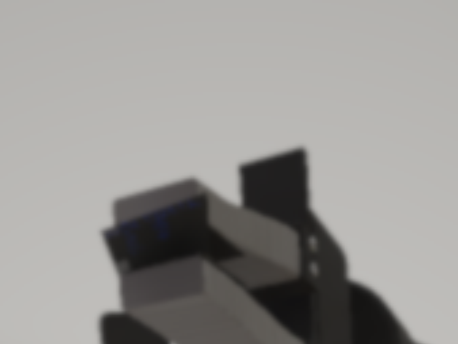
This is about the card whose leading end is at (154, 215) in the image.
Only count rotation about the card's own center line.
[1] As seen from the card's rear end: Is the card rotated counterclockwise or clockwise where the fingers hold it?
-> Clockwise

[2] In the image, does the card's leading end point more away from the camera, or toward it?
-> Toward

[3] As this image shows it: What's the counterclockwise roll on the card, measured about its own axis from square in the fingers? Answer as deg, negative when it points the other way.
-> +16

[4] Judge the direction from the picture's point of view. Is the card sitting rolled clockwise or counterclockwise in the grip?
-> Counterclockwise
